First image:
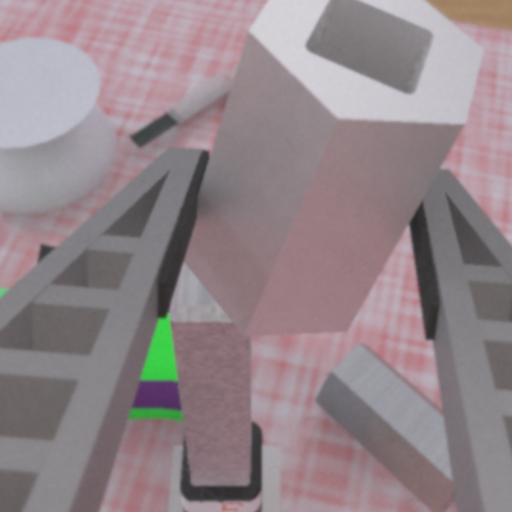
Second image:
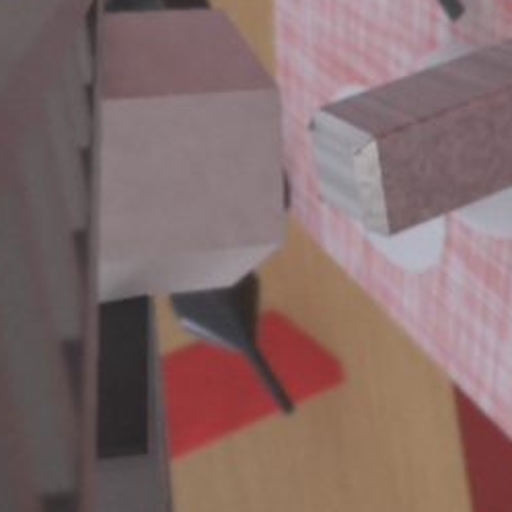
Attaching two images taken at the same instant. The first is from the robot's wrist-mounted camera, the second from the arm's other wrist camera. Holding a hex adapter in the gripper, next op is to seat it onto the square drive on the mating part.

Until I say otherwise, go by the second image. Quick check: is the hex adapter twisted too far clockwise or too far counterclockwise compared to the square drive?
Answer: clockwise
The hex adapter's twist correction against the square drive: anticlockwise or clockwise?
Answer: The twist correction is anticlockwise.
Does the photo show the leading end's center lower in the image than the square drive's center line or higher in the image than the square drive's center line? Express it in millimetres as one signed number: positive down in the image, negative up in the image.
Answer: -7.0
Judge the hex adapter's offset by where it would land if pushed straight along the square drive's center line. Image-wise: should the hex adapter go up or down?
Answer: Down
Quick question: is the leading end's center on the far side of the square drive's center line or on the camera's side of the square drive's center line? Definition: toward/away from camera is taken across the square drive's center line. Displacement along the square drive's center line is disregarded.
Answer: camera's side
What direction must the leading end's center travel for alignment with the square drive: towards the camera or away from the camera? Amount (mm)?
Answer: away, 9.2 mm
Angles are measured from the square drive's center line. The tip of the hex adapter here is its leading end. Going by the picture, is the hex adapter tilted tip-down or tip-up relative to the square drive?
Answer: tip-down
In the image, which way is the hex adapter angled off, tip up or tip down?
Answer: Tip down
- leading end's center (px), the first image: (278, 256)
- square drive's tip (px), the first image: (211, 279)
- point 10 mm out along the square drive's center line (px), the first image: (209, 245)
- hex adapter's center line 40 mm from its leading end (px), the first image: (366, 52)
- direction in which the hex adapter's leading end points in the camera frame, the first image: [-0.27, 0.72, 0.64]
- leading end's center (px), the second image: (229, 147)
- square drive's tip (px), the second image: (335, 177)
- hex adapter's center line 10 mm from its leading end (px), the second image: (140, 154)
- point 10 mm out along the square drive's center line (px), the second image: (260, 205)
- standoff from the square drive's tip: 14.7 mm
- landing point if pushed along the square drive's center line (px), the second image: (347, 104)
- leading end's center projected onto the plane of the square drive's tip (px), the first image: (276, 307)
